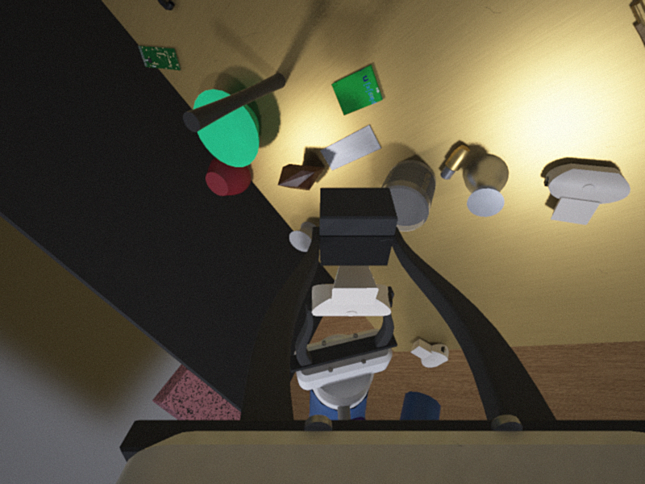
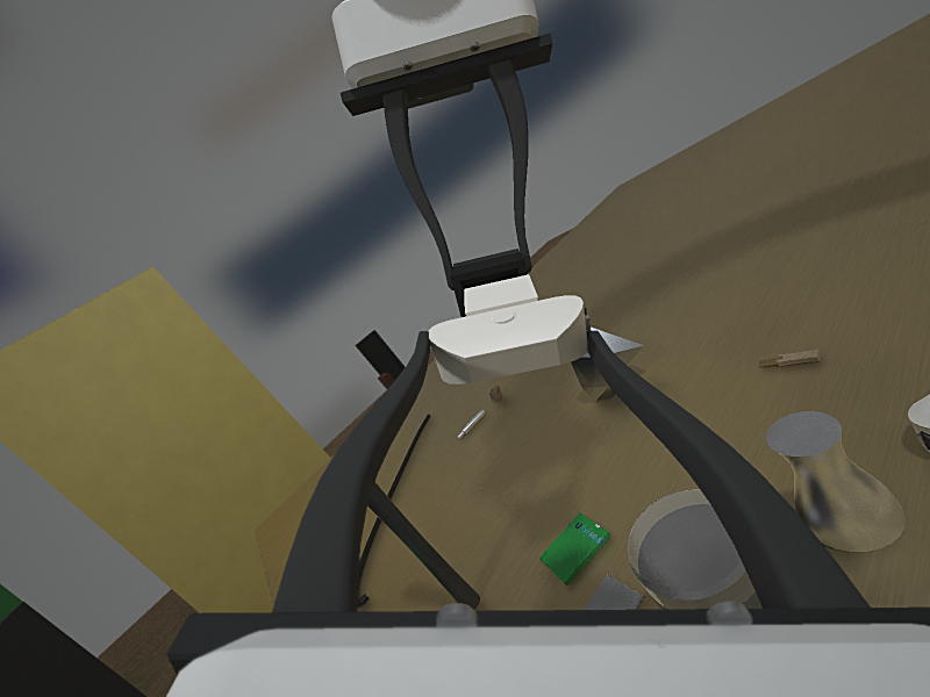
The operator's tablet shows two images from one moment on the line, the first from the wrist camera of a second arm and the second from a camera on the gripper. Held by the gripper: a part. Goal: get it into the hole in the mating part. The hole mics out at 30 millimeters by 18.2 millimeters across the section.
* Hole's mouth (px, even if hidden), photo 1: (352, 249)
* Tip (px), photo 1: (354, 276)
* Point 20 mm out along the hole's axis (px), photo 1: (350, 271)
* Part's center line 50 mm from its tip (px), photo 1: (349, 307)
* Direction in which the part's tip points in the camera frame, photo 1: [0.00, -0.59, -0.81]
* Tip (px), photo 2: (499, 298)
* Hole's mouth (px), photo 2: (492, 292)
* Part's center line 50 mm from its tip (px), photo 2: (512, 358)
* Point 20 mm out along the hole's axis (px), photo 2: (494, 303)
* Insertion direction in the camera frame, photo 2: [0.01, -0.35, 0.94]
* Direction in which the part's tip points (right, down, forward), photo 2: [-0.02, -0.50, 0.87]
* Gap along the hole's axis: 22.6 mm
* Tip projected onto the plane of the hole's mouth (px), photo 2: (497, 286)
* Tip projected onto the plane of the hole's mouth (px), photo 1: (357, 252)
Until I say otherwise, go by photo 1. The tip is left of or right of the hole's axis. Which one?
Right
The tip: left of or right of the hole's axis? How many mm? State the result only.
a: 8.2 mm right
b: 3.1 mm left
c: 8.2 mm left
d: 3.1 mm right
d
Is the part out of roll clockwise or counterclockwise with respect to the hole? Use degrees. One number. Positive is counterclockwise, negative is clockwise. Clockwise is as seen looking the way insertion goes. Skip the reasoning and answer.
0
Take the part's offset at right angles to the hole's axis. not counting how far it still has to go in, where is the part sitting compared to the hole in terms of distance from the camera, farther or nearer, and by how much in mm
nearer, 1.8 mm
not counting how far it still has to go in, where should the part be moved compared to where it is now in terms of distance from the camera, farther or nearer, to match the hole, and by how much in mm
farther, 1.8 mm
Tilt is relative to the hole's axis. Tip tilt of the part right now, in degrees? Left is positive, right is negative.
-2°
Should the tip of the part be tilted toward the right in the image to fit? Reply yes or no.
no
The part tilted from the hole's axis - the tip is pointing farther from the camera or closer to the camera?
Closer
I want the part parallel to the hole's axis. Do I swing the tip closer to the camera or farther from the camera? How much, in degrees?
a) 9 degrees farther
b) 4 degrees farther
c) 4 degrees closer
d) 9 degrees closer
a
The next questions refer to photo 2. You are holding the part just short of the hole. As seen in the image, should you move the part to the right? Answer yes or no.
No
